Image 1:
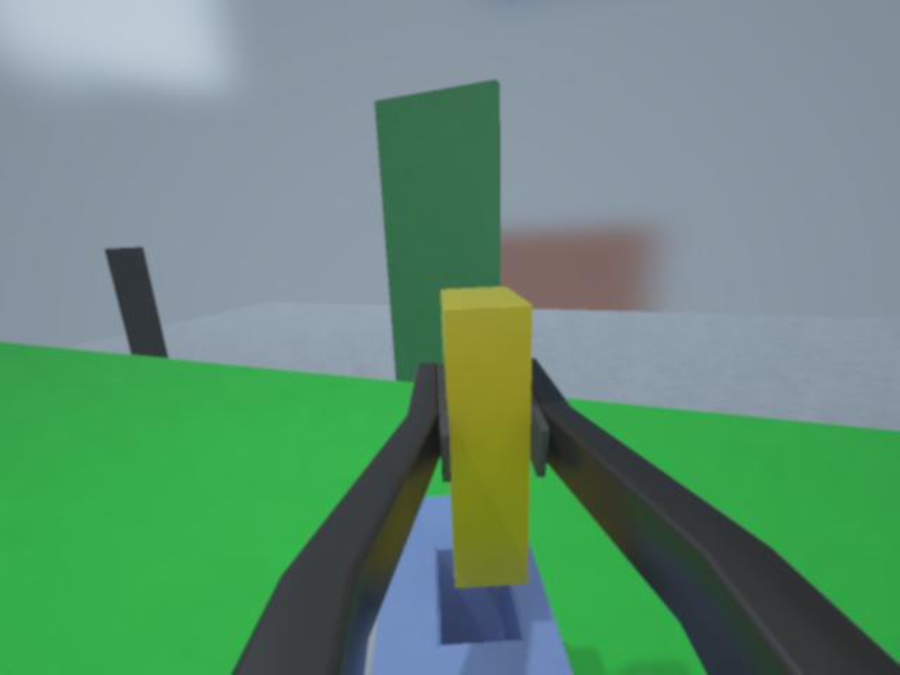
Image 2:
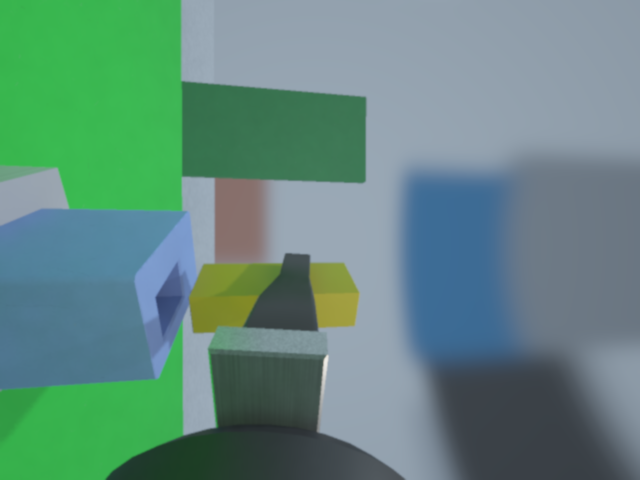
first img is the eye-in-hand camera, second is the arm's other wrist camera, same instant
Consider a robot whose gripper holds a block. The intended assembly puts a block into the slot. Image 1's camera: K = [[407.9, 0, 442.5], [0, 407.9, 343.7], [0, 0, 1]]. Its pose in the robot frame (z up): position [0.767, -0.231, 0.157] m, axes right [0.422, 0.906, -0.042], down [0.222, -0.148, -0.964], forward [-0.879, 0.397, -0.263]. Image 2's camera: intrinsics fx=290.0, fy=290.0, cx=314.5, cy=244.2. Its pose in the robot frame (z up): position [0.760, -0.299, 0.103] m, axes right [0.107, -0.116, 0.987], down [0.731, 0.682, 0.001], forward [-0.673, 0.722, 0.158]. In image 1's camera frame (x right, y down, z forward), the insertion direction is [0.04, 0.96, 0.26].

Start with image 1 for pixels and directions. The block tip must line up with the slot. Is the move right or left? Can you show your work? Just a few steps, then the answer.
Tip at (484, 544), slot at (474, 586)
Gap along the axis ≈ 8.9 mm
Pushed straight in, it lands at (484, 570)
Its miss has a component of 10.6 px right
Scale that way ≈ 3.6 px/mm
Offset = 10.6 / 3.6 = 2.9 mm
Answer: Left
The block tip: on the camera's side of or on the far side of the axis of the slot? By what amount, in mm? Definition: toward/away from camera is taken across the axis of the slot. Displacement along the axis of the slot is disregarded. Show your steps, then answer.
Image 1: tip at (484, 544), slot at (474, 586)
Image 2: tip at (198, 296), slot at (172, 296)
Let g be the gap along the axis, d the offset away from image 1's camera, and s the offset to the right in image 1
s ≈ 2.9 mm
In image 1 it looks 10.2 mm out along the axis: 0.69 g + 0.72 d - 0.01 s = 10.2
In image 2 it looks 10.4 mm out along the axis: 0.96 g + 0.26 d + 0.13 s = 10.4
Solving: g = 8.9 mm, d = 5.7 mm
Answer: 5.7 mm to the far side
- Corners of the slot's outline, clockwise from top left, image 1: (437, 547), (500, 543), (522, 636), (440, 642)
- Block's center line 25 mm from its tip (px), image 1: (482, 464)
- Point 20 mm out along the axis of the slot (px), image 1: (472, 524)
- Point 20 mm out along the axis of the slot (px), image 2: (221, 295)
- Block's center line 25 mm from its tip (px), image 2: (255, 294)
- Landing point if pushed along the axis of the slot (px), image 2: (177, 296)
